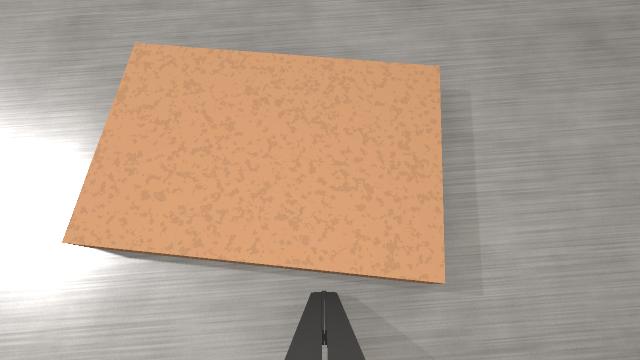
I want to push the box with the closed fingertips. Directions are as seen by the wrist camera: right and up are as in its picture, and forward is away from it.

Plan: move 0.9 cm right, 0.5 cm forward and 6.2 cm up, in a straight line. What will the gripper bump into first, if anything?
The box

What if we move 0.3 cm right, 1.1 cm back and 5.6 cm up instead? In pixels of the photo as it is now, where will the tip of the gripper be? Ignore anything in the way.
(330, 195)

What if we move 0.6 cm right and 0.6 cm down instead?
(335, 308)

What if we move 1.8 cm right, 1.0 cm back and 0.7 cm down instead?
(360, 319)
